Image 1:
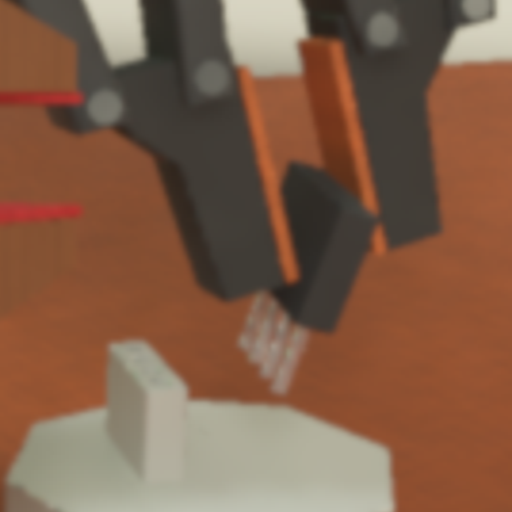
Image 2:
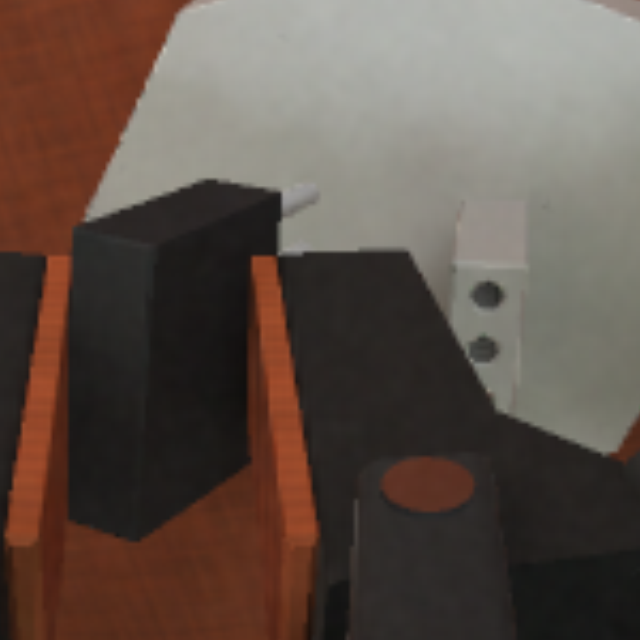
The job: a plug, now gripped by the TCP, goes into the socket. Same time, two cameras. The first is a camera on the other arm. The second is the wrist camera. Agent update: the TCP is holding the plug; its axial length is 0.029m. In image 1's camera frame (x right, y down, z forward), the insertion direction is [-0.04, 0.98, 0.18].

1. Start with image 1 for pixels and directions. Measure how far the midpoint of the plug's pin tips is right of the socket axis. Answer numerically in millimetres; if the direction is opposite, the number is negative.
16.8
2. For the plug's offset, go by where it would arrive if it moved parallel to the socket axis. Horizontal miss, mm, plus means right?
16.8 mm
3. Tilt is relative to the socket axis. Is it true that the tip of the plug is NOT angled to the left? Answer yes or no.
no
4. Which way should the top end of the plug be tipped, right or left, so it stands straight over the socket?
It should be tipped left.
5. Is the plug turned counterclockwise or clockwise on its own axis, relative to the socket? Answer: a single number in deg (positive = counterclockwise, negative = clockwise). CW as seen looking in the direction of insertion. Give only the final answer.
0
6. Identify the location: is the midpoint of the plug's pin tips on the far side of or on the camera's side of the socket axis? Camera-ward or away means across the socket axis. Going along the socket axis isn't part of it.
Camera's side
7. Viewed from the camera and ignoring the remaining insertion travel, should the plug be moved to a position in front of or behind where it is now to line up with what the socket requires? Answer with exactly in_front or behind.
behind
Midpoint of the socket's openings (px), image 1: (146, 364)
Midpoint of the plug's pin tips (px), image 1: (261, 368)
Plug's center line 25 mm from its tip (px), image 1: (323, 213)
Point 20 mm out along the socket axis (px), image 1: (152, 233)
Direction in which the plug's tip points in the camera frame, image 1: [-0.34, 0.92, 0.20]
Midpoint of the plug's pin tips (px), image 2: (301, 282)
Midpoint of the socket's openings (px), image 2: (480, 378)
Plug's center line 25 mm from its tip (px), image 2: (135, 373)
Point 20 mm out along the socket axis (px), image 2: (465, 506)
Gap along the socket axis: 1.3 mm
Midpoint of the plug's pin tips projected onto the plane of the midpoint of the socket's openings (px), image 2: (304, 275)
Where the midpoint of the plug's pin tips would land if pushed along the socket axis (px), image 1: (260, 376)
